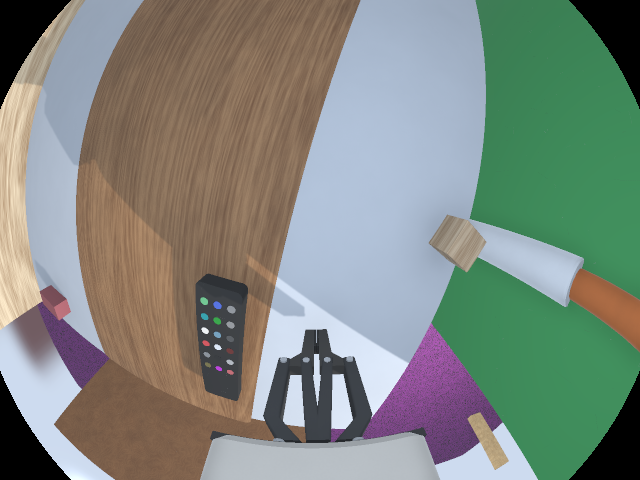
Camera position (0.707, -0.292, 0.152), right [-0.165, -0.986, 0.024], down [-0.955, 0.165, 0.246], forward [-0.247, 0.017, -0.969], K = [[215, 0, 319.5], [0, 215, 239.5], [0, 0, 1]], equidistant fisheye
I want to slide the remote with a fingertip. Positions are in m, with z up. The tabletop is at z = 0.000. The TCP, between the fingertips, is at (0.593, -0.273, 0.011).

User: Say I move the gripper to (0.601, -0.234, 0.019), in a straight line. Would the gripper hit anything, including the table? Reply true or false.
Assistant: false
